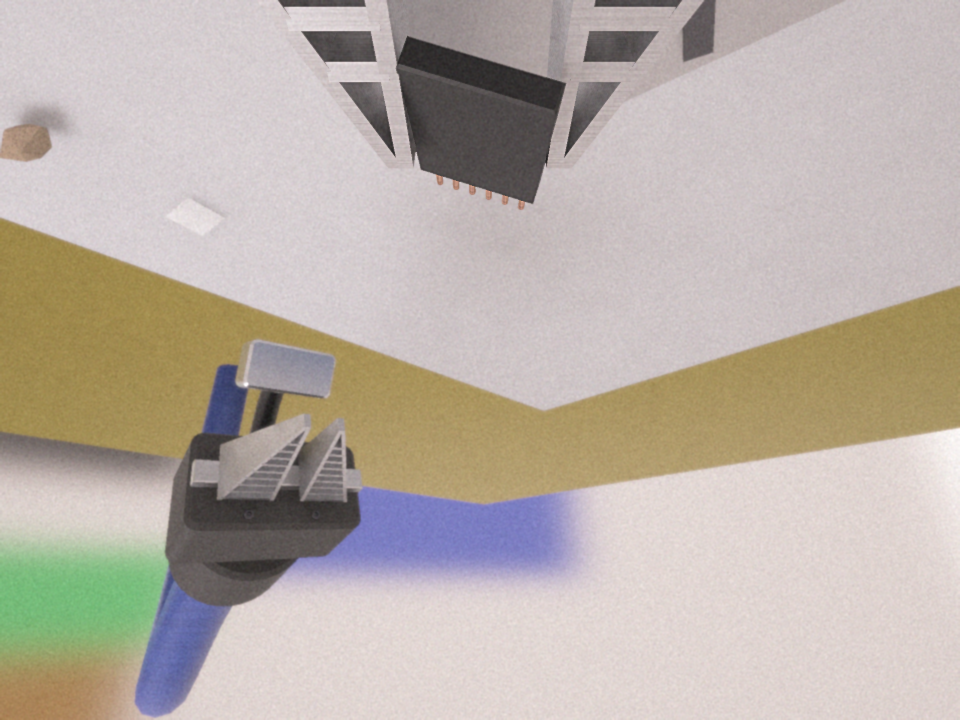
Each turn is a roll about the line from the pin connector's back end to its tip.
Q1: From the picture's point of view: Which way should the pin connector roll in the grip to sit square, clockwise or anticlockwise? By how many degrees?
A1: Anticlockwise, 17.7°
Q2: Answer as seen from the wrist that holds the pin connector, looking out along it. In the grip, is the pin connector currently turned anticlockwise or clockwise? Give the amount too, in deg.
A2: Clockwise, 17.7°
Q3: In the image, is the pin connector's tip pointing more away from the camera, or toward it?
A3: Away
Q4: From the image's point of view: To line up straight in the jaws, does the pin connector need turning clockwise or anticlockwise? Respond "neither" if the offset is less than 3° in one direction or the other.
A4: Anticlockwise
